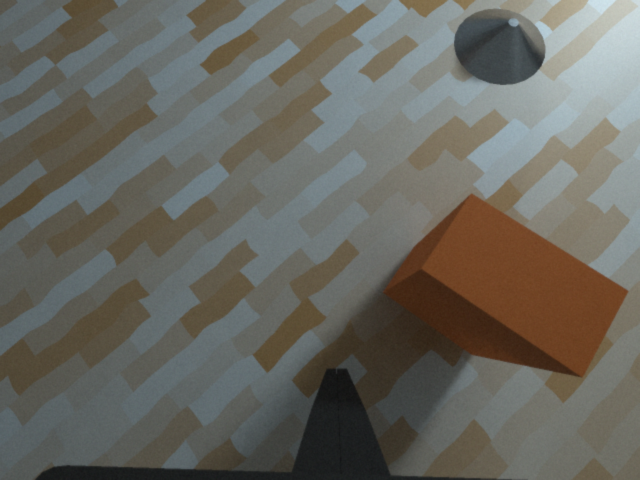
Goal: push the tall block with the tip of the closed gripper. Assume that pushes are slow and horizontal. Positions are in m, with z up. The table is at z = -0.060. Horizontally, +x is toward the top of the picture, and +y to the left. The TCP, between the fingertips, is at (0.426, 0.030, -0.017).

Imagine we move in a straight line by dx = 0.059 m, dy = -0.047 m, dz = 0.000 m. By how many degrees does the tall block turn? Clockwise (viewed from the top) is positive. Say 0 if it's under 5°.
35
